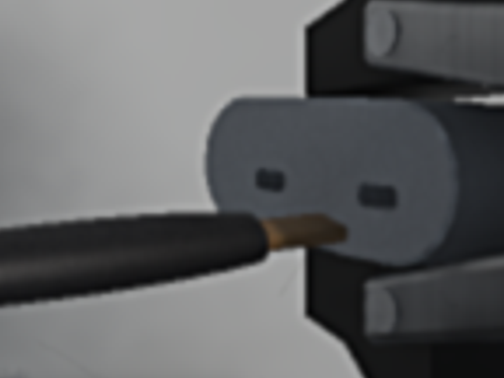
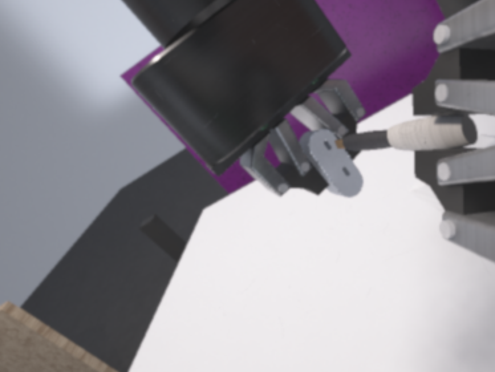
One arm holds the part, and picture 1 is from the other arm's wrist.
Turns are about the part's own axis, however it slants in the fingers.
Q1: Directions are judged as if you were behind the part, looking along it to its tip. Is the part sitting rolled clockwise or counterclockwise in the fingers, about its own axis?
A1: counterclockwise
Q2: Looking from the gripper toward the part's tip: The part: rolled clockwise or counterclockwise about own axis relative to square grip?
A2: counterclockwise
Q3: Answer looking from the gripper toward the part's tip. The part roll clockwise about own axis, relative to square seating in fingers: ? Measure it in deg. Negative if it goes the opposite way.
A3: -22
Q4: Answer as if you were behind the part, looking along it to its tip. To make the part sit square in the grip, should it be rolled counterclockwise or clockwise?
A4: clockwise
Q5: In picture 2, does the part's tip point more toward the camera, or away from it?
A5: away
